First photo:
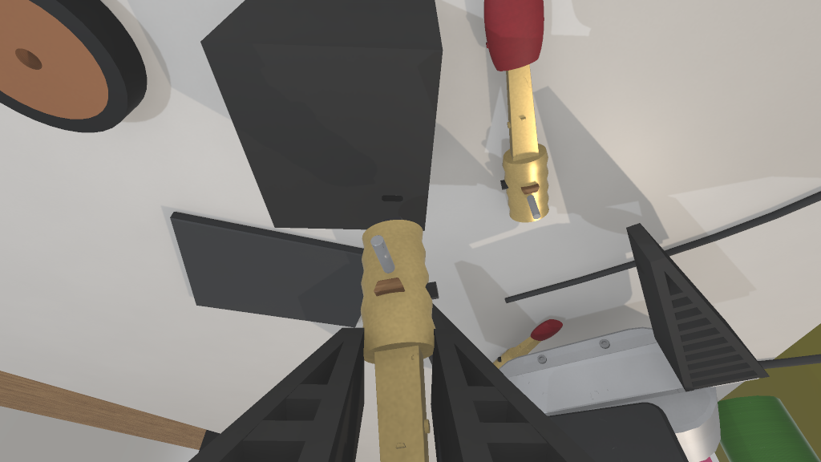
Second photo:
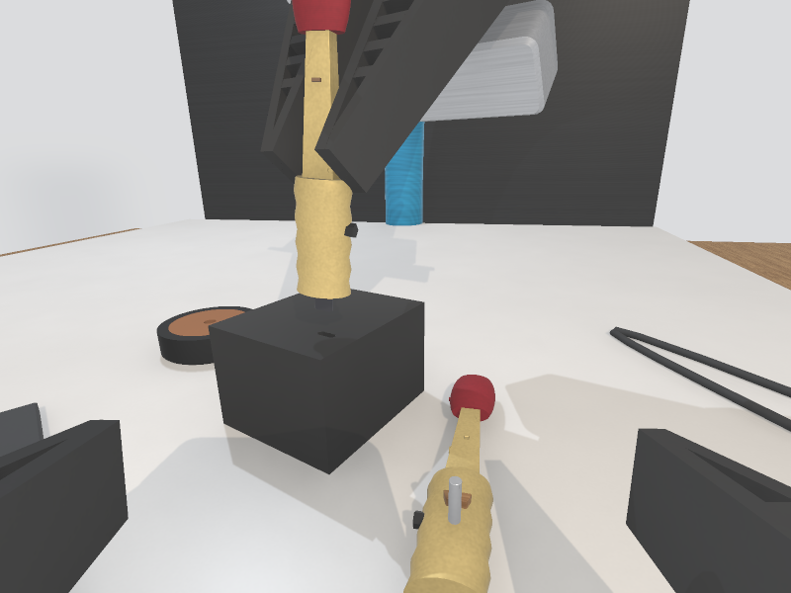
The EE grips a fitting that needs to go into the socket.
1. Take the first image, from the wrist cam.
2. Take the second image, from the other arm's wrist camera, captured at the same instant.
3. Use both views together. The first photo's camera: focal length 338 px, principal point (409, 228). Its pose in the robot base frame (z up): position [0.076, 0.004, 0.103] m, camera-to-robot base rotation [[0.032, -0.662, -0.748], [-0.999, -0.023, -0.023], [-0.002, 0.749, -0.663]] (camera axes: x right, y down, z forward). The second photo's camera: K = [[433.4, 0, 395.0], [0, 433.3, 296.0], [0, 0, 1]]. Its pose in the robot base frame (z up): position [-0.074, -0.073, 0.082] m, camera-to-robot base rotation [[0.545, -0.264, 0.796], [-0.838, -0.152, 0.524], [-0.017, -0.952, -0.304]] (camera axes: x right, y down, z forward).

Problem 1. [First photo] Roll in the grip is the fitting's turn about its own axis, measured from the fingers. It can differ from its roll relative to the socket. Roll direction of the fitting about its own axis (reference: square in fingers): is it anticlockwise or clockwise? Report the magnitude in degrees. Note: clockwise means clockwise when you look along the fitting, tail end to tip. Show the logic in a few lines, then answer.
Across its tip, its midline runs from (381, 221) to (401, 217)
Square in the fingers, that would run from (381, 220) to (401, 219)
So it's rolled about 13° anticlockwise
Answer: Anticlockwise, 13°

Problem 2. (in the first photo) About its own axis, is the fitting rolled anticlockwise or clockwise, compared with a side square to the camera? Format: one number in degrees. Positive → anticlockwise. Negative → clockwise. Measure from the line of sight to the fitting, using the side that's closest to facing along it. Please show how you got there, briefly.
Across its tip, its midline runs from (381, 221) to (401, 217)
Square to the camera, that would run from (381, 220) to (401, 219)
So it's rolled about 11° anticlockwise
Answer: 11

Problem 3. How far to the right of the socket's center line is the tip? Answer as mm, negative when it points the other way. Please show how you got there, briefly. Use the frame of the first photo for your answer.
Tip at (391, 219), socket at (392, 198)
Gap along the axis ≈ 7.6 mm
Pushed straight in, it lands at (392, 199)
Its miss has a component of 0.3 px to the right
Scale that way ≈ 3.61 px/mm
Offset = 0.3 / 3.61 = 0.1 mm
Answer: 0.1

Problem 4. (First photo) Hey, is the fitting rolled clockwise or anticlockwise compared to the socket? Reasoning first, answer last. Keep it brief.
Across its tip, its midline runs from (381, 221) to (401, 217)
Matched to the socket, that would run from (381, 220) to (401, 219)
So it's rolled about 13° anticlockwise
Answer: Anticlockwise

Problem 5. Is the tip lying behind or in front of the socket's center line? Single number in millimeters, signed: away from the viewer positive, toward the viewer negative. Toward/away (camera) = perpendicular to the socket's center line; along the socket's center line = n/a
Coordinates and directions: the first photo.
0.4
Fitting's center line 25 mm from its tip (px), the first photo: (396, 304)
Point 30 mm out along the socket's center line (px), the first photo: (387, 293)
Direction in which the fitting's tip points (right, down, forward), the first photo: [-0.08, -0.75, 0.66]
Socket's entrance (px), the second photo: (326, 334)
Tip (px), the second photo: (324, 309)
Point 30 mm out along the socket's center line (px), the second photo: (319, 229)
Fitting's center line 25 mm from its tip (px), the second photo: (323, 220)
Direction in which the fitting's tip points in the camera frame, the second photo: [-0.05, 0.94, 0.34]
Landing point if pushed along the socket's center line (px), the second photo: (325, 334)

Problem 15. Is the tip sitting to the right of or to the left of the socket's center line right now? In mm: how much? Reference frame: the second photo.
Left, 0.2 mm
